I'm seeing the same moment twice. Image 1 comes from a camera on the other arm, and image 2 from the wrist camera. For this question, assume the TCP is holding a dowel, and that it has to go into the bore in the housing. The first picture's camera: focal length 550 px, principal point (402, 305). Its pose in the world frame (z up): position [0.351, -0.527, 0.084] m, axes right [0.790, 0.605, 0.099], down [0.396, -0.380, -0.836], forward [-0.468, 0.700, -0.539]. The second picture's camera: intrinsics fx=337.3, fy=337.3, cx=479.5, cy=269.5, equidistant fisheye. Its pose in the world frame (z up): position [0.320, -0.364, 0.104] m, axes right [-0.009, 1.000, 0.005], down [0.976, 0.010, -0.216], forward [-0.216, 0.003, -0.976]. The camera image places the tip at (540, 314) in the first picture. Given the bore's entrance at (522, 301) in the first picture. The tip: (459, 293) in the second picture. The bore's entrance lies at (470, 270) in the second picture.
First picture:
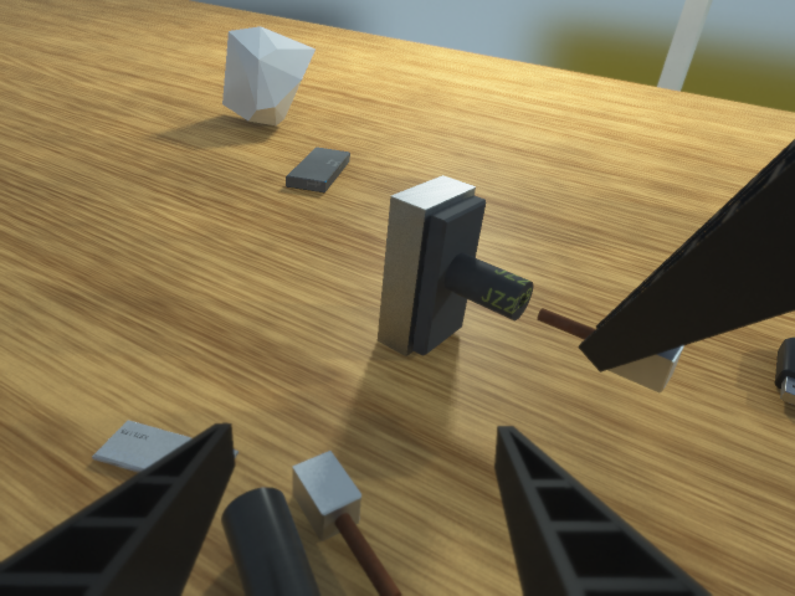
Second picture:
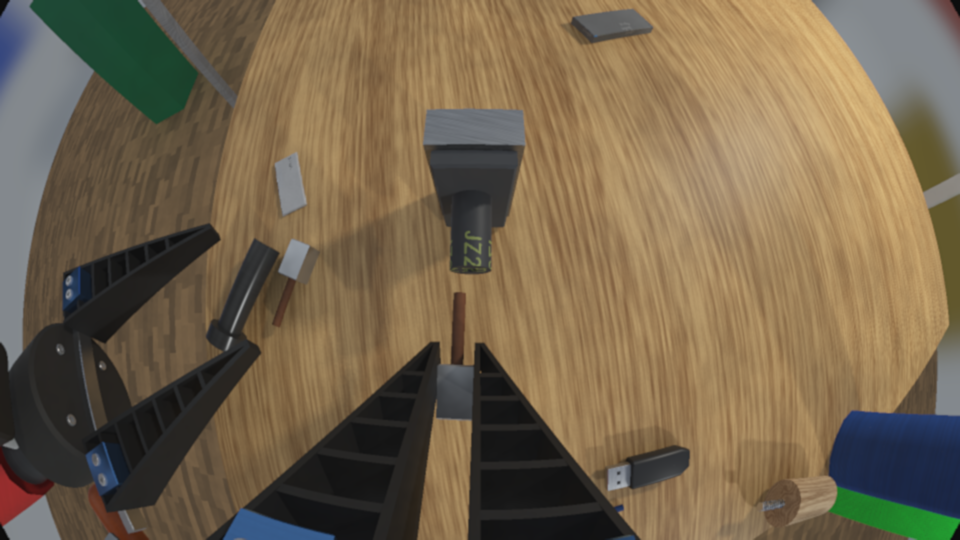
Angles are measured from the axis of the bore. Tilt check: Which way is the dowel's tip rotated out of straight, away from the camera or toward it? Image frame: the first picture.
The tip is rotated 2° away from the camera.

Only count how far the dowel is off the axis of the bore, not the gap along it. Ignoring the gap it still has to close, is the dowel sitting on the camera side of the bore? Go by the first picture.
Yes

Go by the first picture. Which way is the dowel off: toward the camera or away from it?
Toward the camera, 3.2 mm.

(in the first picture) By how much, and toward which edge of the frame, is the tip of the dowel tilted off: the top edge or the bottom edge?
2° toward the bottom edge

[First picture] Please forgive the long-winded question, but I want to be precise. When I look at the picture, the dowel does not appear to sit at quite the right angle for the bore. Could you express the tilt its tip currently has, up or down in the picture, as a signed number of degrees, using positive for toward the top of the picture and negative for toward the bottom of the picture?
-2°

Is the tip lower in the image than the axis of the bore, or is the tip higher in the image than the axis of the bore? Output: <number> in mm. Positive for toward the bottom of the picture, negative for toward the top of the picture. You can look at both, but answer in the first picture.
1.6

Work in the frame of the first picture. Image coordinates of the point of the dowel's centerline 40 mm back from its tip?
(661, 364)

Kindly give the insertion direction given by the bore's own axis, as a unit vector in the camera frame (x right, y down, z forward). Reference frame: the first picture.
[-0.79, -0.40, 0.47]

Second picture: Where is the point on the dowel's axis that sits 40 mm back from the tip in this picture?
(455, 407)

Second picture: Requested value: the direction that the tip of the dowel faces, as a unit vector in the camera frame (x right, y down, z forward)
[0.03, -0.97, 0.26]

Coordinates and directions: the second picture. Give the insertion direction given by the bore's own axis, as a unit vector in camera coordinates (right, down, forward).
[0.01, -0.98, 0.22]

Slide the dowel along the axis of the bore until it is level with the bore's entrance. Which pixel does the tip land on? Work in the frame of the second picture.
(460, 269)

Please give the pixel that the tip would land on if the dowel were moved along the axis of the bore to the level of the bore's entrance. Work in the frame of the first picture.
(518, 304)

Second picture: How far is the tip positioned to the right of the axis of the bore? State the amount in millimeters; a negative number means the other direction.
-3.6

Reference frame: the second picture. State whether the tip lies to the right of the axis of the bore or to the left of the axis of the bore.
Left

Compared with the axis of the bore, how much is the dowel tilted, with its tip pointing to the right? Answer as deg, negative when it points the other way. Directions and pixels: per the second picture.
1
